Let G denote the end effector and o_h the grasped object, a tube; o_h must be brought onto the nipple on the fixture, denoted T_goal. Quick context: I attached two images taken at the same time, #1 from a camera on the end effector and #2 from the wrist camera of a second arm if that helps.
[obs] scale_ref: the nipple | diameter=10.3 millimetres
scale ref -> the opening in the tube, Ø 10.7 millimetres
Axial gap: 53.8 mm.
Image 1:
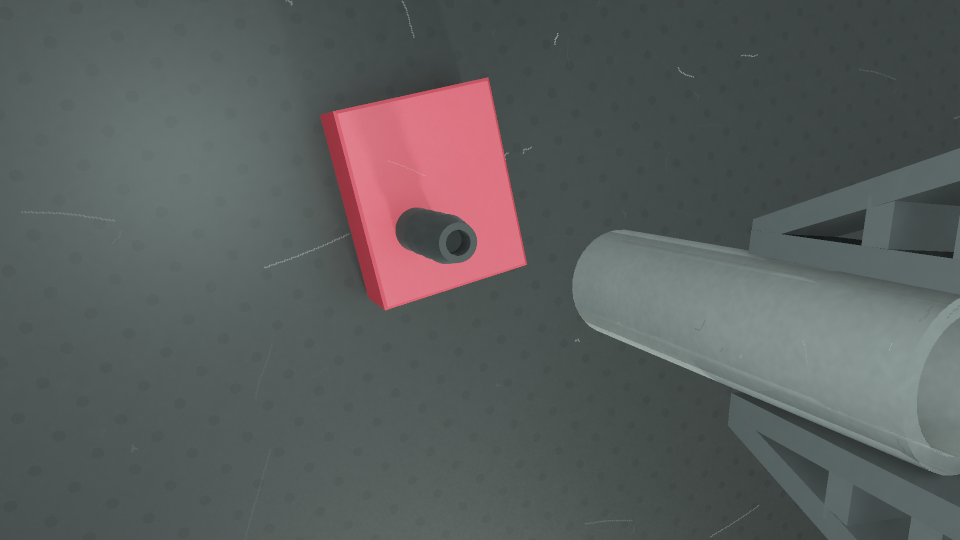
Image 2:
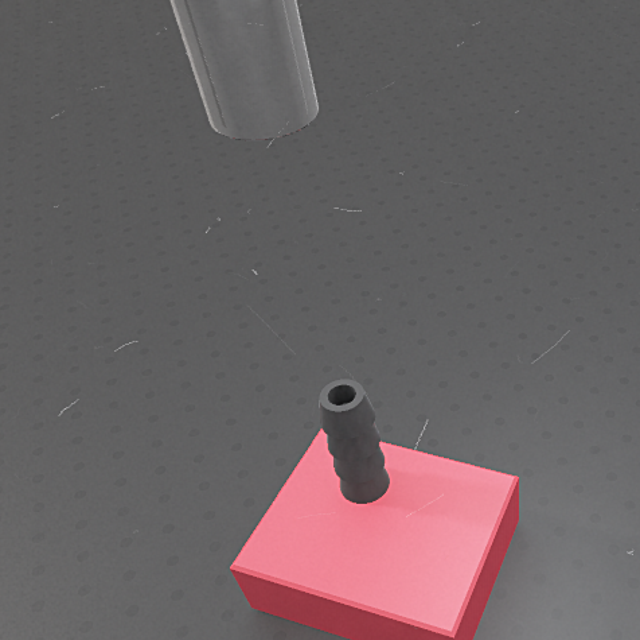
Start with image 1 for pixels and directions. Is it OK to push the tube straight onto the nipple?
Not yet. Move the tube 1 mm toward the bottom of the picture and 1 mm to the near side. Then guide it straight on.

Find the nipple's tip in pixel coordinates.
[458, 242]

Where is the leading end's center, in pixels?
[617, 281]

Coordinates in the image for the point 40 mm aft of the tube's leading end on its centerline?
[907, 366]

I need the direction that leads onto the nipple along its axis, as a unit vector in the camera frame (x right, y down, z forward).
[-0.38, -0.15, 0.91]

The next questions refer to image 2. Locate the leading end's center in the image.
[265, 115]

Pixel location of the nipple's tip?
[341, 395]

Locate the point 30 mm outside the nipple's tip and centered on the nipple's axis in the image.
[306, 260]

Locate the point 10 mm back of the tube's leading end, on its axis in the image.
[243, 33]

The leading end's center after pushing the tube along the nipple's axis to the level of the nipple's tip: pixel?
[341, 401]

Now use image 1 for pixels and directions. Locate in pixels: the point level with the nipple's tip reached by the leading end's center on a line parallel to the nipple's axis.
[464, 237]
